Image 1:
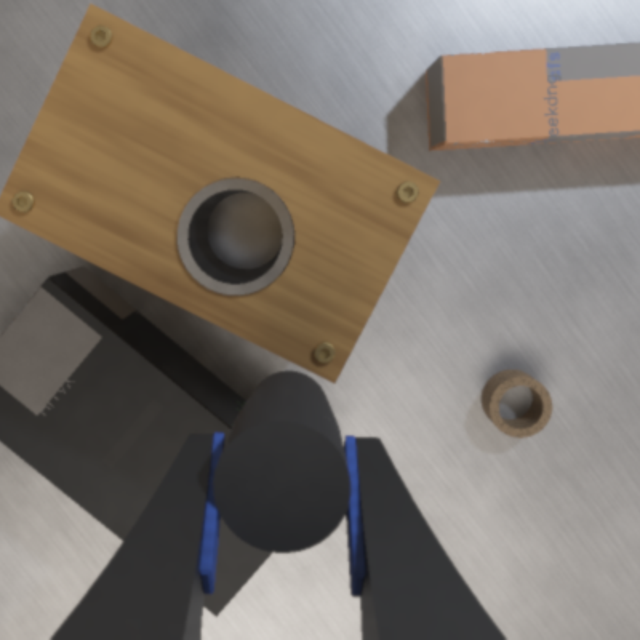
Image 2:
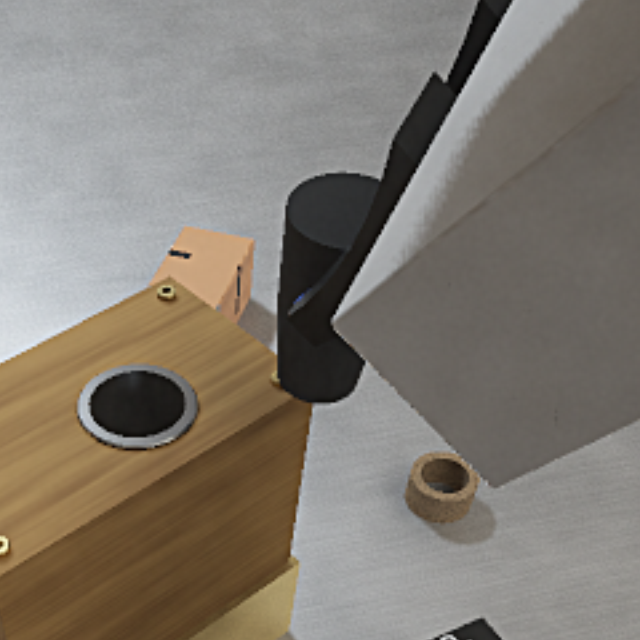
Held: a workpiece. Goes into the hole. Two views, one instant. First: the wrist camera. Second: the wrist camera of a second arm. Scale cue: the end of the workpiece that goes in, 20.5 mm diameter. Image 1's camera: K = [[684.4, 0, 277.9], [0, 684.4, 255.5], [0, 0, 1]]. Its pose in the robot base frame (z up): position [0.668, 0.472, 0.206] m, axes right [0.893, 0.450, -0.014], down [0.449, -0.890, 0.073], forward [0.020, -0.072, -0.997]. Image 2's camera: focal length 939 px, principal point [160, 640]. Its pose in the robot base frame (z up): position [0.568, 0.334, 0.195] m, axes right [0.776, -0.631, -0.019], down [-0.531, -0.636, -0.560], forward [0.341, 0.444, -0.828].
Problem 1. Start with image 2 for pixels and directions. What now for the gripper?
Swing the workpiece's back end 2.5° further from the camera, pivoting on its leading end. Move the workpiece 37.7 mm to the left and 1.0 mm further from the camera. Then slide it straight in.
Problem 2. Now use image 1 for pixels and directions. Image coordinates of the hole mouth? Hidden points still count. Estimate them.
[235, 237]
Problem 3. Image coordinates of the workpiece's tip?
[289, 408]
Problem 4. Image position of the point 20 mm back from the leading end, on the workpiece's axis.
[285, 445]
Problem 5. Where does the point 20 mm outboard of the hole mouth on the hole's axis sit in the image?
[227, 241]
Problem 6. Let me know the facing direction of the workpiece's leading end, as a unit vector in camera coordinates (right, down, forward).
[0.05, -0.11, 0.99]
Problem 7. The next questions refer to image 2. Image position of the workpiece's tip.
[317, 375]
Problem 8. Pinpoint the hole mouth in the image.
[137, 403]
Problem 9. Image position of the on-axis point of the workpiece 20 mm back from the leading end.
[333, 293]
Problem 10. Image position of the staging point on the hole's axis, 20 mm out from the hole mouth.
[133, 326]
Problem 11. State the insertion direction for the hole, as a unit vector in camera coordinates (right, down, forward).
[0.02, 0.56, 0.83]
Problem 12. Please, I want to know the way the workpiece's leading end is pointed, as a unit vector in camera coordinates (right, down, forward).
[0.00, 0.52, 0.85]
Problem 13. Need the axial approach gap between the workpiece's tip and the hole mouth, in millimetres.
10.1 mm
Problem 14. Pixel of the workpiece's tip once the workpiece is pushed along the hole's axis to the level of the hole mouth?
[311, 412]
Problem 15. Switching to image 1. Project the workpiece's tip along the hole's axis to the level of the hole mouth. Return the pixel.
[289, 395]
